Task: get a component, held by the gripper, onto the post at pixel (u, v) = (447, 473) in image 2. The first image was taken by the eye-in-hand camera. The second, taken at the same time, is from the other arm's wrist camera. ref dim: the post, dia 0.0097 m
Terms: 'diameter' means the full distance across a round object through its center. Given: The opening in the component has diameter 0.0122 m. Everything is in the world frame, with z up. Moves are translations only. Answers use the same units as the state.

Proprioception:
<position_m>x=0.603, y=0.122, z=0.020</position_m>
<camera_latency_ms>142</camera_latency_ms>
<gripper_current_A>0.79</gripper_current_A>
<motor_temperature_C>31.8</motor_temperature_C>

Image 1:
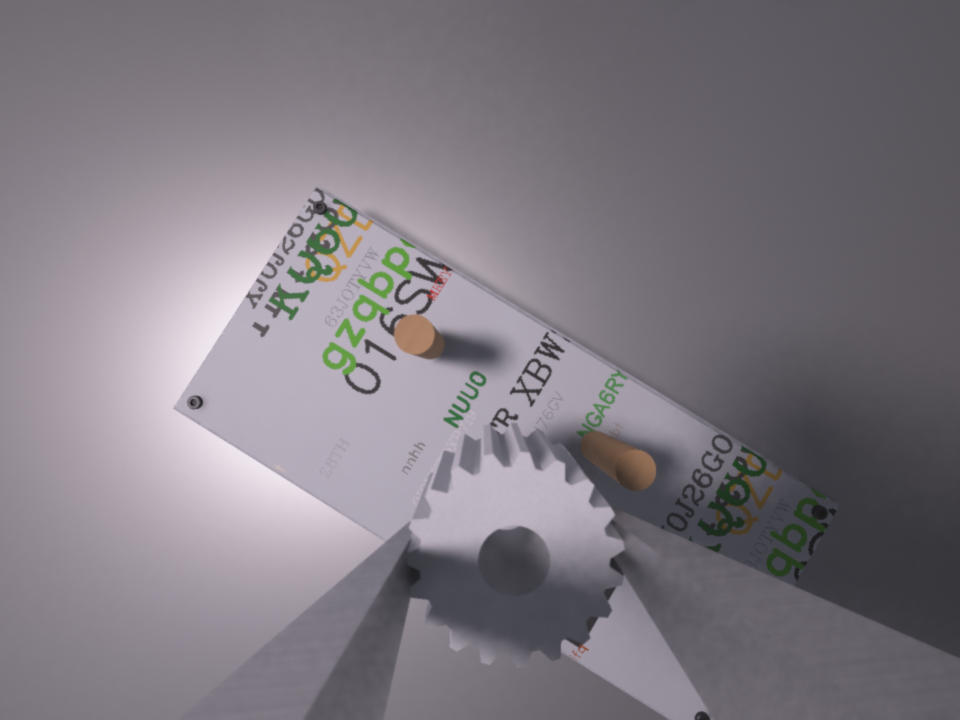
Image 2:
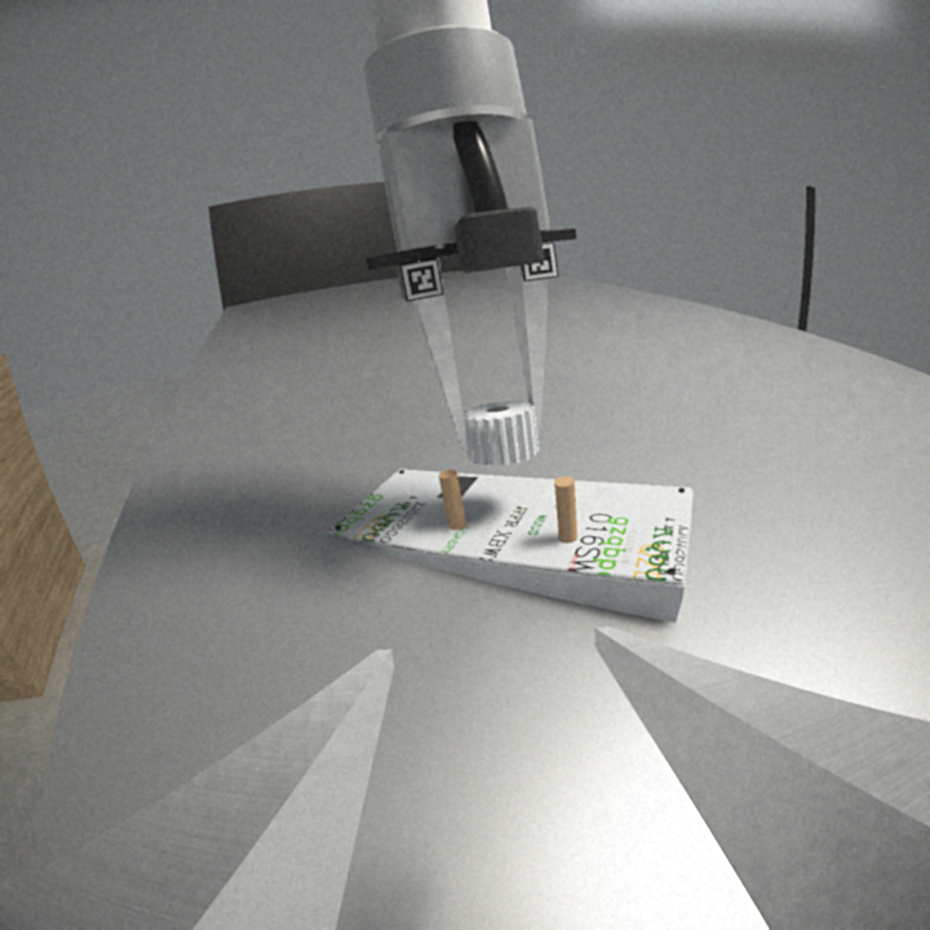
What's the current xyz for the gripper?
x=0.603, y=0.122, z=0.020

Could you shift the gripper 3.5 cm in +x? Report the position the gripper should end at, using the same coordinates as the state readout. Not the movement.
x=0.638, y=0.122, z=0.020

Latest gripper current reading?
0.79 A
